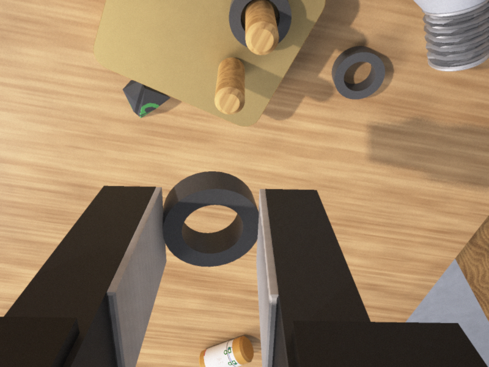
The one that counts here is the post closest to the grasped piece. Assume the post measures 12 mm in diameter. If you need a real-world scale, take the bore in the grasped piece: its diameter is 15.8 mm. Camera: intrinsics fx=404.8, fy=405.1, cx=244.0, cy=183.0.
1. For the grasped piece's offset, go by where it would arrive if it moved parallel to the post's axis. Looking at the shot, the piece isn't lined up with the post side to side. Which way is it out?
Left

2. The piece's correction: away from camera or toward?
Toward the camera.

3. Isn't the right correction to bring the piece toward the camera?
Yes

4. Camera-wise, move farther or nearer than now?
Nearer

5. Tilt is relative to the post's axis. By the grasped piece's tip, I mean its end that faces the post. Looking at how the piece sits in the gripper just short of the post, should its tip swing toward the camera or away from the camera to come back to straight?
Its tip should swing 7° toward the camera.

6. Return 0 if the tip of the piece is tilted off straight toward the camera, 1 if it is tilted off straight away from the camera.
1

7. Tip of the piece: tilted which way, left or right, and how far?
9° to the left
